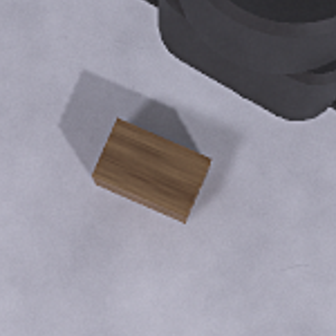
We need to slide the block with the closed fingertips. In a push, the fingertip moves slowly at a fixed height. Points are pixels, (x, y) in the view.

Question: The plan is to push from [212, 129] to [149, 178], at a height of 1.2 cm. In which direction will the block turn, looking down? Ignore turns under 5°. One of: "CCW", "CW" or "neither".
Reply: CW
